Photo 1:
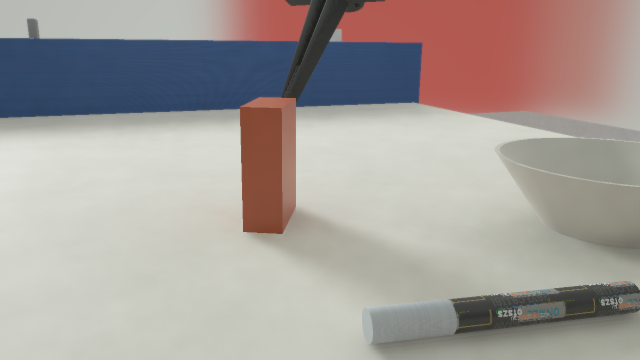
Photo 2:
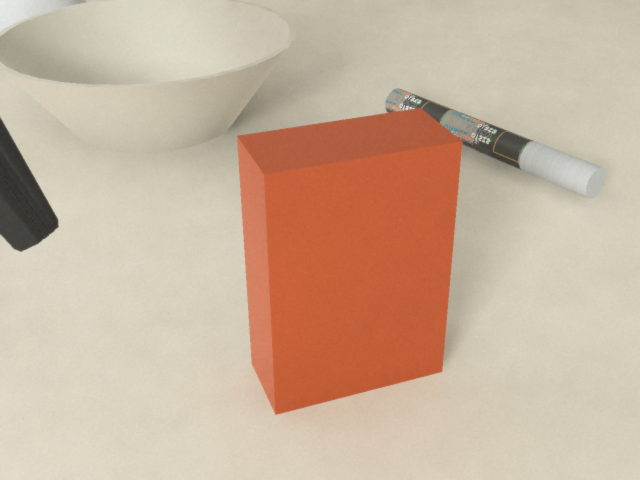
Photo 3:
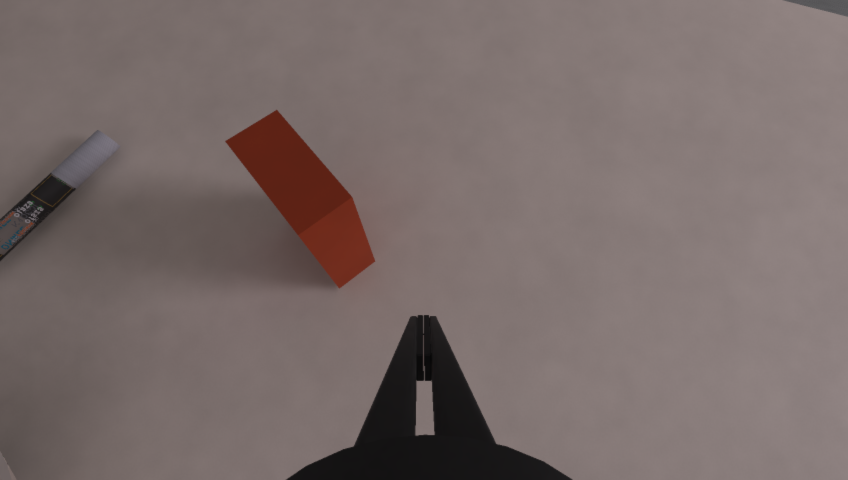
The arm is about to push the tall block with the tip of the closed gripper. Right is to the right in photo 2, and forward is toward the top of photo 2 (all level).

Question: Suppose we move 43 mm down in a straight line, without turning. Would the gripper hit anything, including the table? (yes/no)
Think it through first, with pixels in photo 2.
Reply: Path of the gripper's tip: [39, 239] to [66, 361]
Height above the table: 75 mm to 32 mm
Nothing is in the way.
Answer: no
